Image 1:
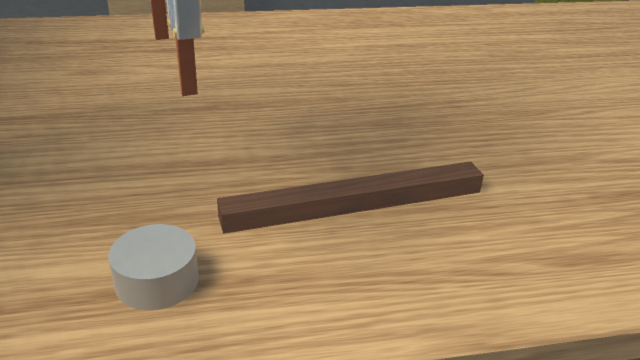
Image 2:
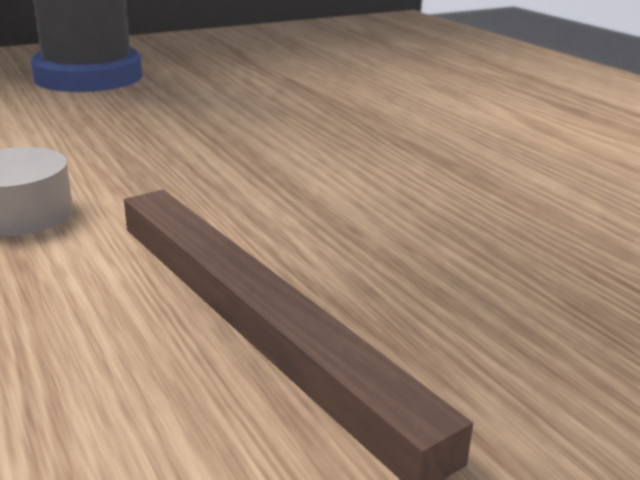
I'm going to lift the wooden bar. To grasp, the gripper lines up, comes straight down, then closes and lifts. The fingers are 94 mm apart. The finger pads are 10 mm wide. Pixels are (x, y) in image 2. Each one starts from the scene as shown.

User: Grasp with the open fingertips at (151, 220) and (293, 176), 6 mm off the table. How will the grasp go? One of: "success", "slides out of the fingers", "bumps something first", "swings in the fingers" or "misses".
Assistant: bumps something first

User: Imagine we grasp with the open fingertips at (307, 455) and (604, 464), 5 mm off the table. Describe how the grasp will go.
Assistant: It slips out as the fingers close.

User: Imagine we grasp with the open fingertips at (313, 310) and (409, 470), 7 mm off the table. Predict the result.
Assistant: A finger hits the wooden bar on the way in.

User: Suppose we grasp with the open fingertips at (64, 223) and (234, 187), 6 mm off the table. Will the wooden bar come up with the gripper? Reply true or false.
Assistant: false

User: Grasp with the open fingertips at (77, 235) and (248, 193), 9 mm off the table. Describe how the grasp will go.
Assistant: It's held firmly, and lifts cleanly.

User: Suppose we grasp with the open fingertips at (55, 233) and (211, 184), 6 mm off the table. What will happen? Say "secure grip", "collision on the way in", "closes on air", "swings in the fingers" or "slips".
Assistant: closes on air
